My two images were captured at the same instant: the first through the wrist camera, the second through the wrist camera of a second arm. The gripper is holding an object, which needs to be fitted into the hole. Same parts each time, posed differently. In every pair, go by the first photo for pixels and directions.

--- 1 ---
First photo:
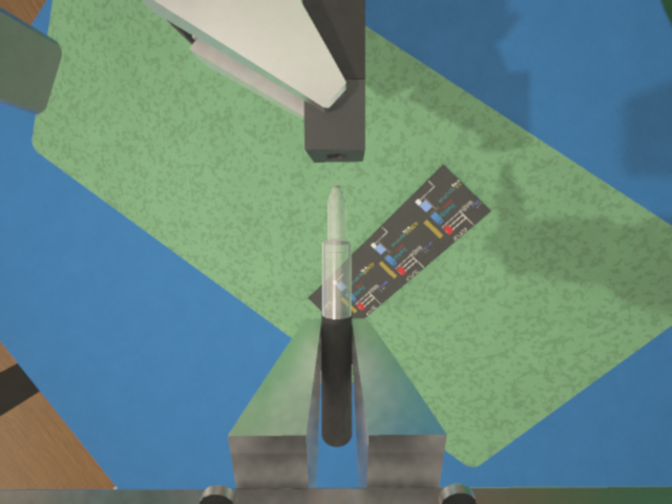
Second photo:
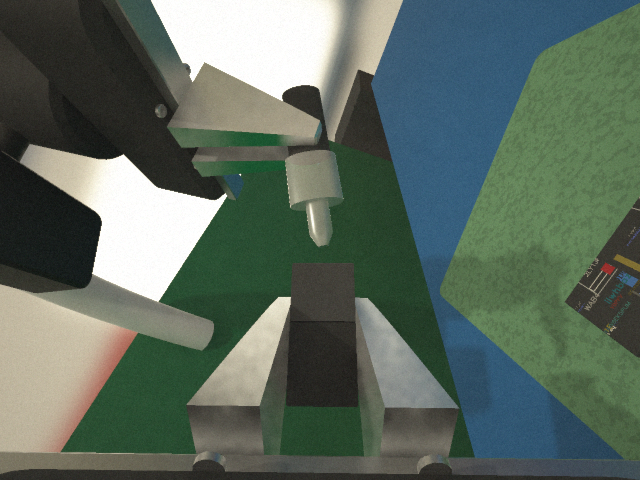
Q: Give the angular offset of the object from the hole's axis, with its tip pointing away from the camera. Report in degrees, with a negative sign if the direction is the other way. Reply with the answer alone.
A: +8
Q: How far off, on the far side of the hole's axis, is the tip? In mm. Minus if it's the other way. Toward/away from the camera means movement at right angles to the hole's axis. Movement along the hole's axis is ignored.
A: 0.0
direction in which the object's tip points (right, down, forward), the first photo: [0.00, -1.00, 0.04]

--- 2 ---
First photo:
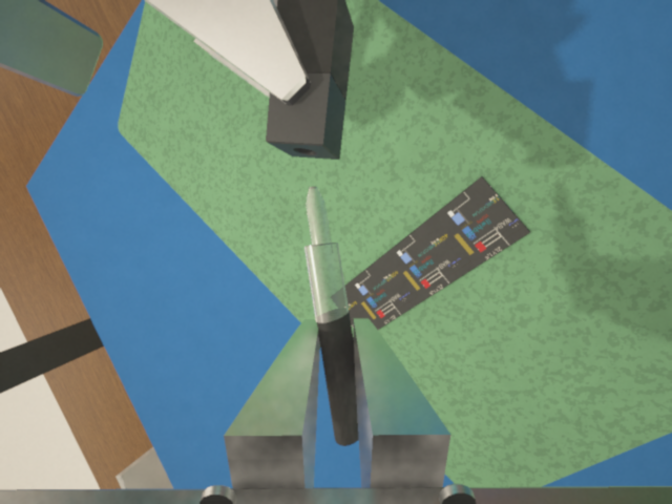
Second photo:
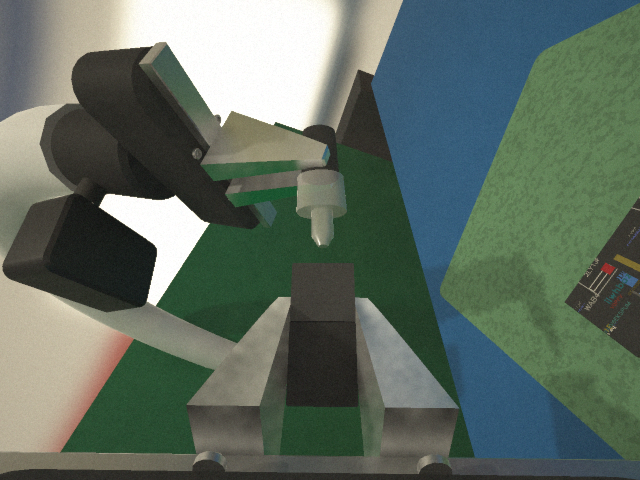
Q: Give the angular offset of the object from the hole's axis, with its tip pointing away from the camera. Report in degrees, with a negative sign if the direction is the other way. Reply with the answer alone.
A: +7
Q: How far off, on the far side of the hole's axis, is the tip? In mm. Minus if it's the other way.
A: -1.2
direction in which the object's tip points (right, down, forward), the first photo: [-0.15, -0.99, 0.00]

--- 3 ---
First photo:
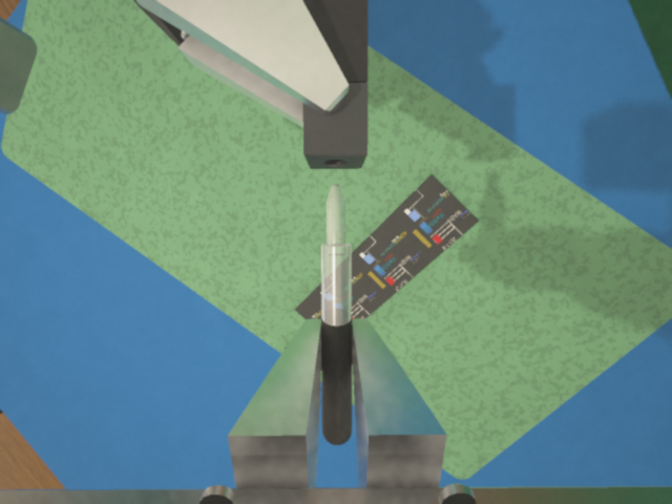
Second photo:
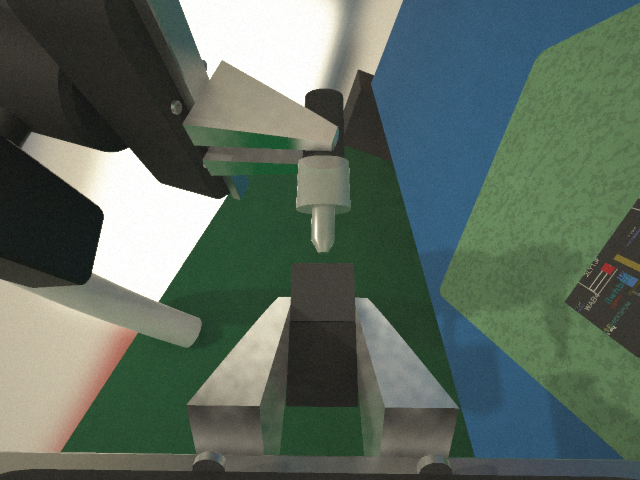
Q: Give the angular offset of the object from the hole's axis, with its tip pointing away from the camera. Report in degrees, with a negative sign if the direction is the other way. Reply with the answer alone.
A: 0
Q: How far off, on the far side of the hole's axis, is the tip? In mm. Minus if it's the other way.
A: 0.0
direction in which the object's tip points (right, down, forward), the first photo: [-0.01, -1.00, -0.07]

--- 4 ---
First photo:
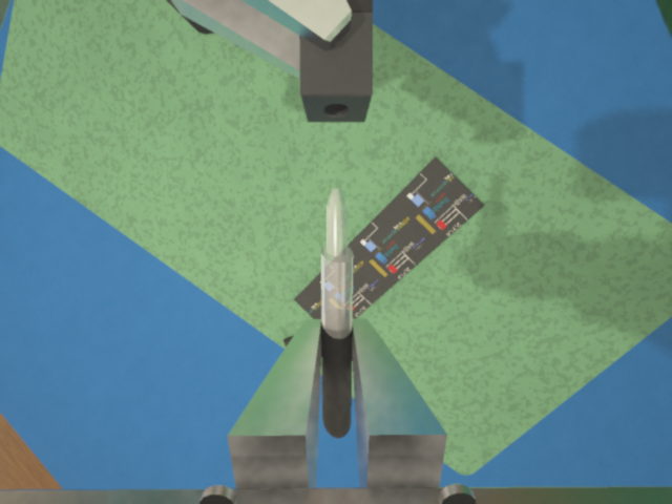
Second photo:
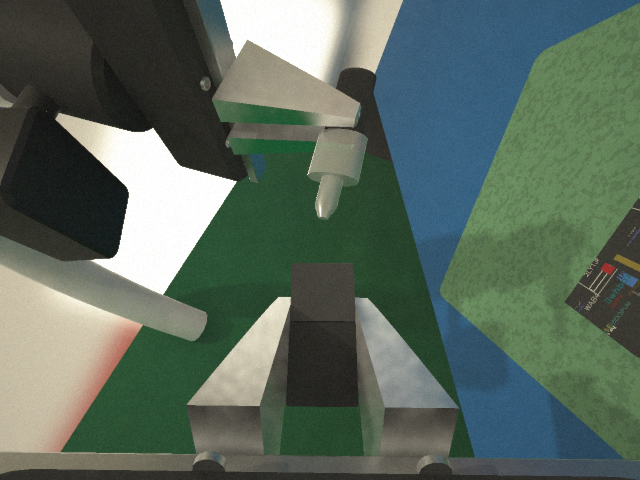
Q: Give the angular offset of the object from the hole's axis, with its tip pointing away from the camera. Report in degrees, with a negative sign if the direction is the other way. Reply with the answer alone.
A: -12
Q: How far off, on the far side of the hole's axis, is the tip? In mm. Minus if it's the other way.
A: -0.2
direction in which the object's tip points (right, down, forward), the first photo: [0.00, -0.96, -0.28]
